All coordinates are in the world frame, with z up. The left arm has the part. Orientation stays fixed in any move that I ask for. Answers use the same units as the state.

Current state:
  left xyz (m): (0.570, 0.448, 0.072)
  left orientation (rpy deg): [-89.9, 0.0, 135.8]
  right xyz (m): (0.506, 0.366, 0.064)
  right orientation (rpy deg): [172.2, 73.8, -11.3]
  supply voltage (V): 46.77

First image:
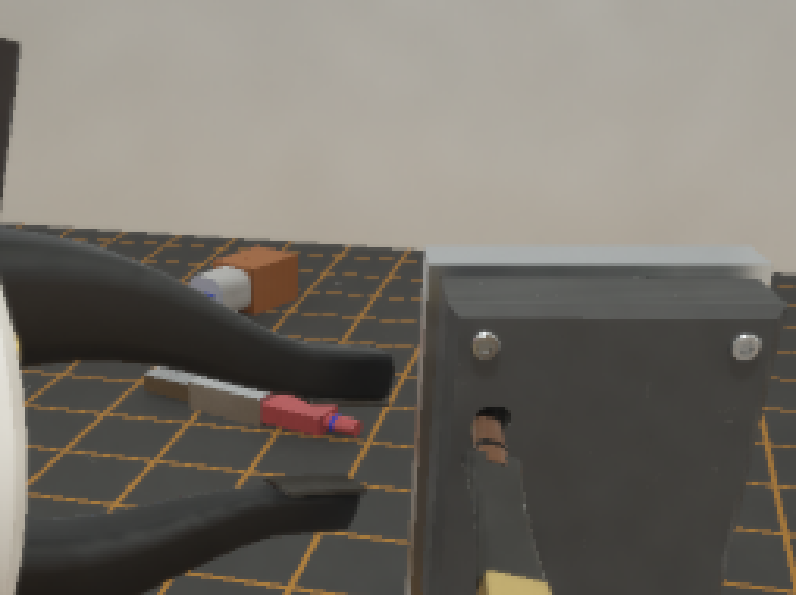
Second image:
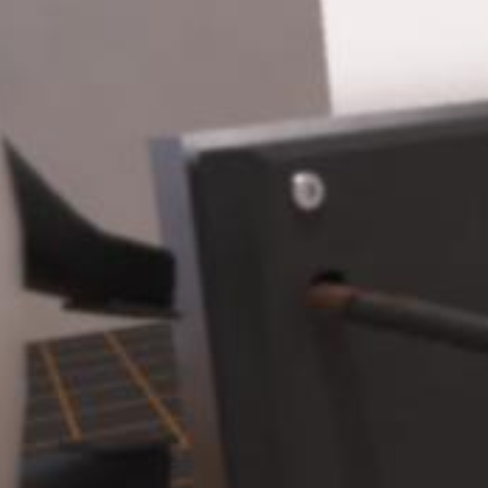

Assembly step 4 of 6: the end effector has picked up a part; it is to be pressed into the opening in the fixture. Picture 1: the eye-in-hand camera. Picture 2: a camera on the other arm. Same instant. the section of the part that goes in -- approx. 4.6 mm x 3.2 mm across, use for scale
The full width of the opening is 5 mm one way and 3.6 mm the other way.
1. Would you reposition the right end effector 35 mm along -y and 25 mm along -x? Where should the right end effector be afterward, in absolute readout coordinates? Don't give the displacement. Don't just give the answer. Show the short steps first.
Now at (0.506, 0.366, 0.064)
Move by (-0.025, -0.035, 0.000)
x: 0.506 - 0.025 = 0.481
y: 0.366 - 0.035 = 0.331
z: 0.064 + 0.000 = 0.064
Answer: (0.481, 0.331, 0.064)
